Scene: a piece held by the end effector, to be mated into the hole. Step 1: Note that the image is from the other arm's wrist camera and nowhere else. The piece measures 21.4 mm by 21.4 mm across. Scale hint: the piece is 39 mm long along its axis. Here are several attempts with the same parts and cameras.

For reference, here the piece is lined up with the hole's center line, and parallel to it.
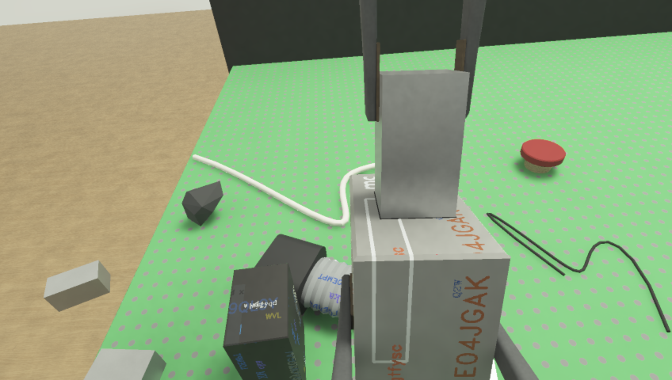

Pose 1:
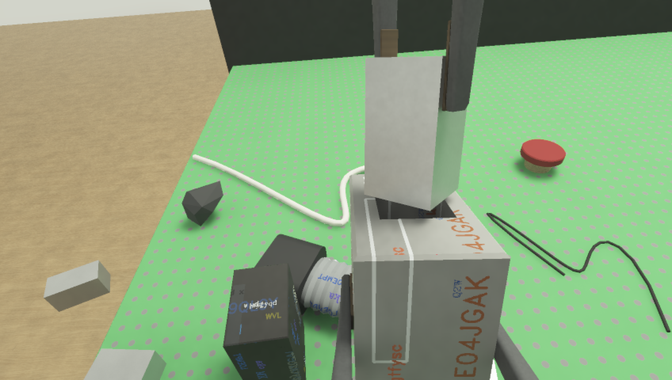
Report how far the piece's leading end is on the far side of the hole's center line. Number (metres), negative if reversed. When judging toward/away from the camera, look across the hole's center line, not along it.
0.0000

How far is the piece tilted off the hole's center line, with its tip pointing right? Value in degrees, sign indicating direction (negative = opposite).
-1

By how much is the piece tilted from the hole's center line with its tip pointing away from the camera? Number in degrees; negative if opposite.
-1
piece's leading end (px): (411,191)
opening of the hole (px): (411,203)
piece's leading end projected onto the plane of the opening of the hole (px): (411,203)
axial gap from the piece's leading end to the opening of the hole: 0.0040 m

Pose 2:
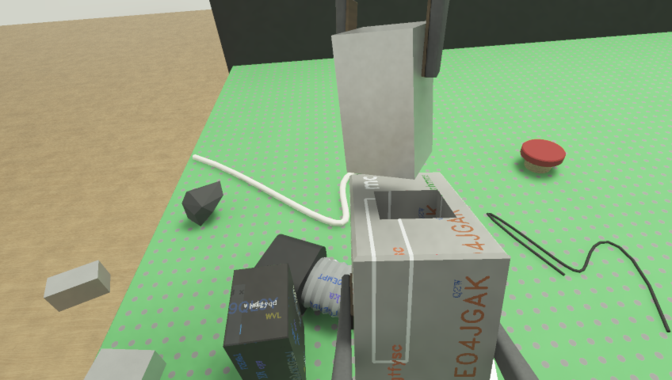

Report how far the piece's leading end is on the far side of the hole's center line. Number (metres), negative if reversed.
0.0052

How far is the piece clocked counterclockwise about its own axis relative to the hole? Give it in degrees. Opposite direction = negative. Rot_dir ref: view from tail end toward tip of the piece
-26

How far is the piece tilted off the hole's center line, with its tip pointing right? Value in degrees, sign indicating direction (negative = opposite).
3

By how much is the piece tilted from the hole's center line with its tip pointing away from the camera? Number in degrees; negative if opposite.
7
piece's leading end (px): (390,161)
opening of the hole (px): (411,203)
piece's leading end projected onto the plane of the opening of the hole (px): (390,196)
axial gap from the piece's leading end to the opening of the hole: 0.0120 m

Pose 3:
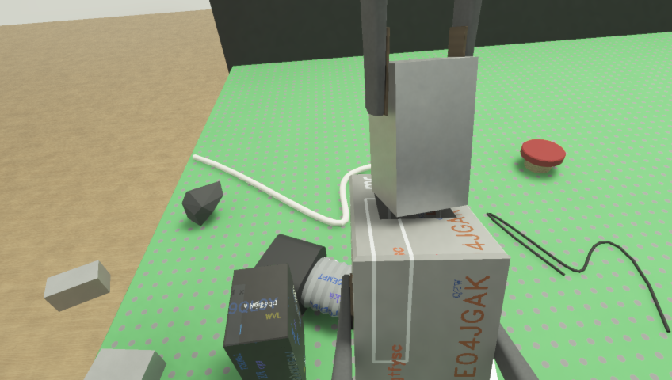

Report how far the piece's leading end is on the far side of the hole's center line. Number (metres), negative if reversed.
-0.0028

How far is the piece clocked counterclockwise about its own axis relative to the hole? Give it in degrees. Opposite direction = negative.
14

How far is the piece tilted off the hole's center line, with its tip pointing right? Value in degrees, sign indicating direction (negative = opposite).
2
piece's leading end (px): (416,197)
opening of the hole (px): (411,203)
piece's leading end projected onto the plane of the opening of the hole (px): (415,207)
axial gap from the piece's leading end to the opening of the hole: 0.0033 m

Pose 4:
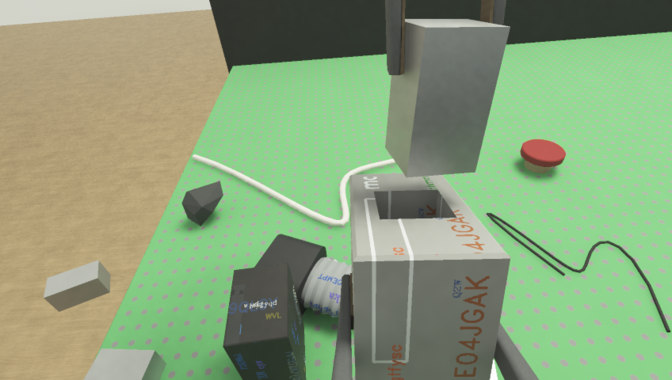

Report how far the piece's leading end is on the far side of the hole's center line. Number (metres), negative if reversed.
0.0066

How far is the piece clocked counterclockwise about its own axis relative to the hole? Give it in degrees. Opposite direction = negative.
11

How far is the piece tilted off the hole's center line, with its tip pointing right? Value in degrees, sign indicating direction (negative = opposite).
-5

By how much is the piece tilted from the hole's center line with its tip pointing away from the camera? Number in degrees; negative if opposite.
9
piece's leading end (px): (427,159)
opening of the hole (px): (411,203)
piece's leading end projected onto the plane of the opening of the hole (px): (424,196)
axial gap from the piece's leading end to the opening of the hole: 0.0127 m

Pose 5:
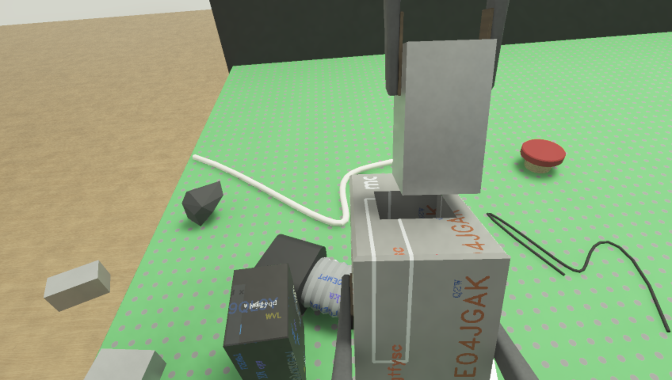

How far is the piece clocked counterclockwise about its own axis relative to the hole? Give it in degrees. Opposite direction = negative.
0

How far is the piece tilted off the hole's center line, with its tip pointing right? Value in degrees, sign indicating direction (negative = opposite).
0

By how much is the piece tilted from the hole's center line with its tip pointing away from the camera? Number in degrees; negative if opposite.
-2
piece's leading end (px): (431,182)
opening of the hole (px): (411,203)
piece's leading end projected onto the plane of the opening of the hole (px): (430,204)
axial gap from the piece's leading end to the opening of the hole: 0.0072 m

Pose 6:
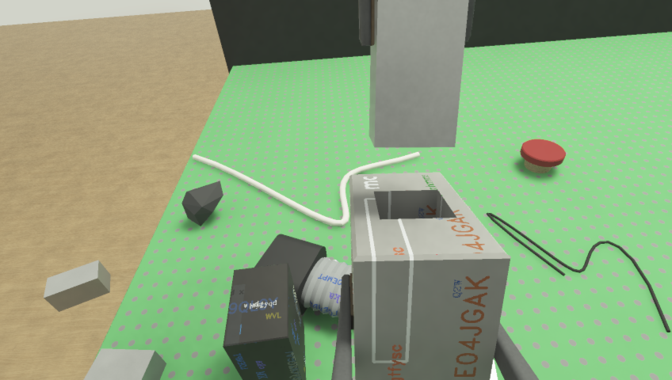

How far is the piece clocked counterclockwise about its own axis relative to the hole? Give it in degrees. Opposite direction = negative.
0

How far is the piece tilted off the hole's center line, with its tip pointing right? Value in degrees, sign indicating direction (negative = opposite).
-1

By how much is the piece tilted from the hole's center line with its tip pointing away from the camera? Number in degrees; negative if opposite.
-4
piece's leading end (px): (407,140)
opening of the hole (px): (411,203)
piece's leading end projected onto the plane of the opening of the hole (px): (405,203)
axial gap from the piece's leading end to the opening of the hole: 0.0201 m

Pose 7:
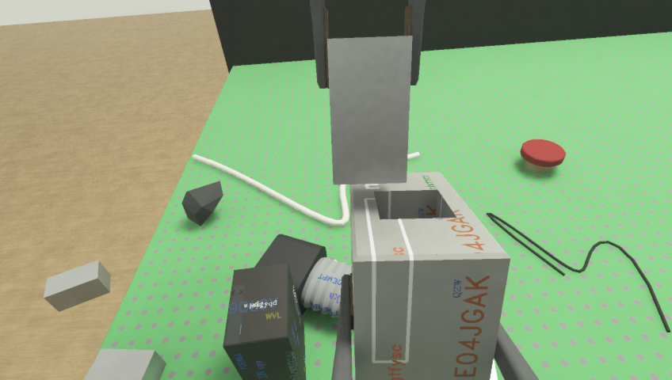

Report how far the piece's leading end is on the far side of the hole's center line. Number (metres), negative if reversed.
0.0030

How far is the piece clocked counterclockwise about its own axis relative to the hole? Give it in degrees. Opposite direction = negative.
0

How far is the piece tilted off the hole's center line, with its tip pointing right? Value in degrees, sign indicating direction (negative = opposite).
0

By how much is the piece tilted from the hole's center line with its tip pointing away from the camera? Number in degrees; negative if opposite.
0
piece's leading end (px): (367,172)
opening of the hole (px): (411,203)
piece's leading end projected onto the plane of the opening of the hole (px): (367,198)
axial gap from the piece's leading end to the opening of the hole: 0.0091 m
